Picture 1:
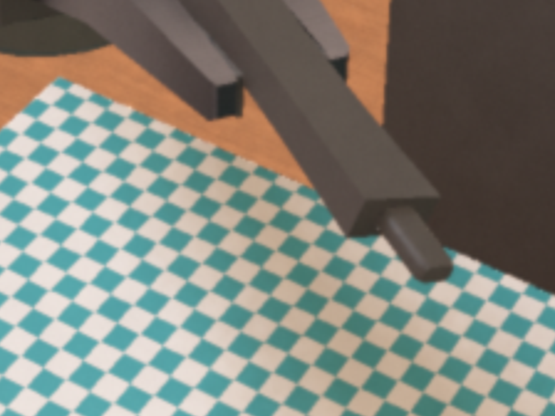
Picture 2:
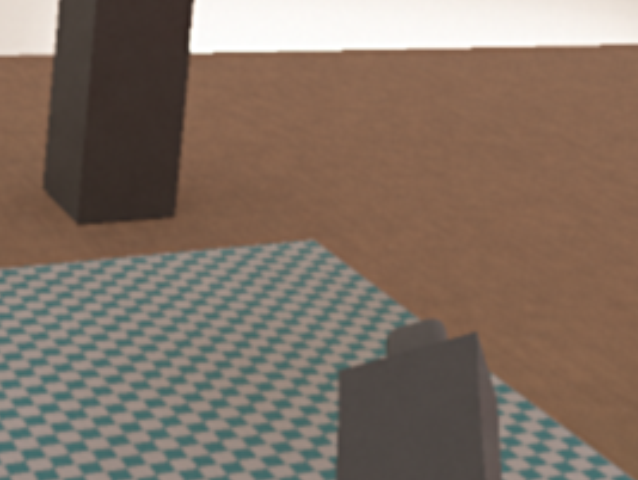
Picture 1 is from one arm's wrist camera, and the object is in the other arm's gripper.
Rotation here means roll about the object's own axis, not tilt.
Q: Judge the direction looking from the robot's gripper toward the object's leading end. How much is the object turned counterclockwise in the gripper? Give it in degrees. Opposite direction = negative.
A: 17

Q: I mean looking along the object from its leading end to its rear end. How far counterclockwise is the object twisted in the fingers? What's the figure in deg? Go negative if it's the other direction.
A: -17

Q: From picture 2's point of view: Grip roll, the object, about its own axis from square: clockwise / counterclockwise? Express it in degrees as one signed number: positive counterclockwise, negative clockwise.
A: 17

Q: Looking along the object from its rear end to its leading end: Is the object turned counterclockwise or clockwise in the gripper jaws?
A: Counterclockwise
